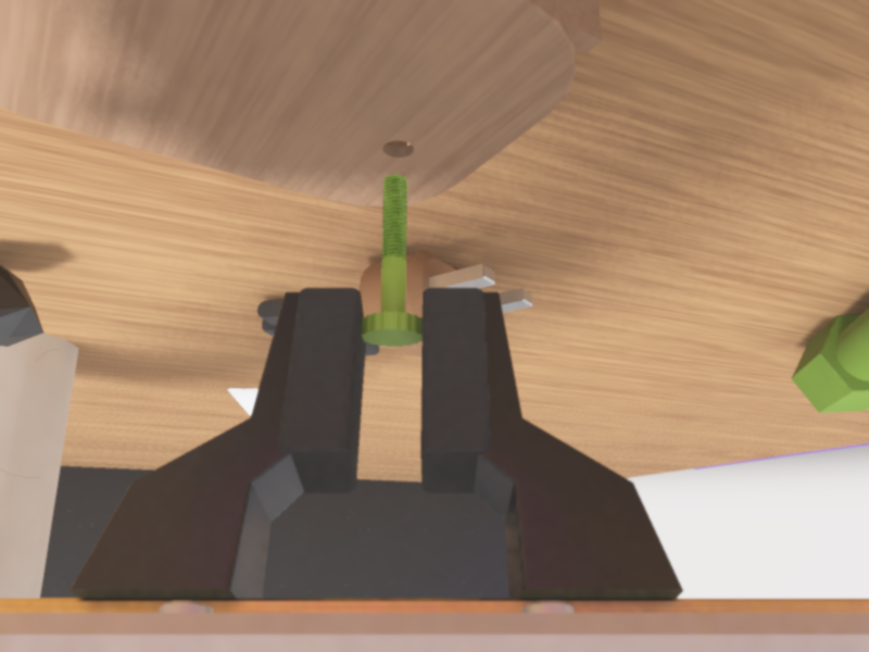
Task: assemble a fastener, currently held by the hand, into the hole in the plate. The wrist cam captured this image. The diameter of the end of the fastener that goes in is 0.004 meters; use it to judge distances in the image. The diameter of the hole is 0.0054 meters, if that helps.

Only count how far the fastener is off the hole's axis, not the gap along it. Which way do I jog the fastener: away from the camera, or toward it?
away
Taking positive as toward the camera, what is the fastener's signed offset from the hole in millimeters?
+3 mm
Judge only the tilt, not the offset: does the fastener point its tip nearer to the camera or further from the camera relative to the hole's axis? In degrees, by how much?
0°
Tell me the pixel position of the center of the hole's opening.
(398, 149)
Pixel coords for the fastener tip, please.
(395, 179)
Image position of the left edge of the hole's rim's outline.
(382, 148)
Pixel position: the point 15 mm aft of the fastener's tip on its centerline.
(394, 264)
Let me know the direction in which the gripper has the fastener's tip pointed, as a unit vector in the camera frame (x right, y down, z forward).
[0.00, -0.95, 0.31]
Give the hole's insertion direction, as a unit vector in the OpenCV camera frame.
[0.00, -0.95, 0.31]
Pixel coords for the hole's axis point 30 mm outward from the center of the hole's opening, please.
(395, 315)
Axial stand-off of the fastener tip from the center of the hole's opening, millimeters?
8 mm
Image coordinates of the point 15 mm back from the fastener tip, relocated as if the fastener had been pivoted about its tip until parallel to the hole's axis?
(394, 264)
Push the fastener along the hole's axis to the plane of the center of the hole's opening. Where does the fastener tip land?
(396, 139)
